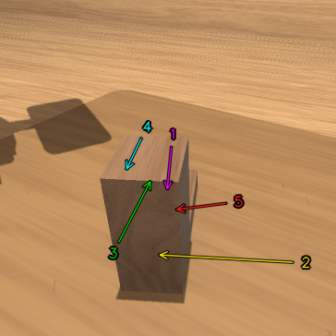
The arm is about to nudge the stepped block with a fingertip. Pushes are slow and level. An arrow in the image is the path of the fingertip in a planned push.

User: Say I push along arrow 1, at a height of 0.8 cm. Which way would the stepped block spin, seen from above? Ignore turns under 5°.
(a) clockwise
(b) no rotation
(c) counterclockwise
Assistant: b
